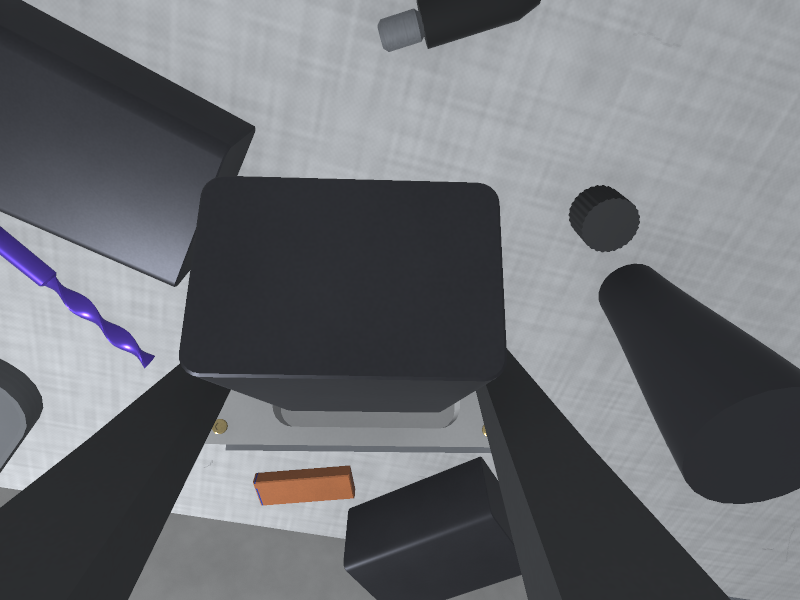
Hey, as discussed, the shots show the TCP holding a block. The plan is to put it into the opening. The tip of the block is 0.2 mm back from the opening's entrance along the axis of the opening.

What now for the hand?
It's lined up and straight, so guide it straight in.
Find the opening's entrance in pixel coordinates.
(368, 360)
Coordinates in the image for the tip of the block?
(365, 355)
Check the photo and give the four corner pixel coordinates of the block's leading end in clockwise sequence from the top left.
(288, 301), (445, 304), (446, 411), (280, 409)
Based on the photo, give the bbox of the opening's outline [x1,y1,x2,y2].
[270, 297, 460, 428]
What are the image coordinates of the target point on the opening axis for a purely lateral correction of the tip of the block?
(368, 360)
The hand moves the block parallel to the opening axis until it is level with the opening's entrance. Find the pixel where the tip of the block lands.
(365, 355)
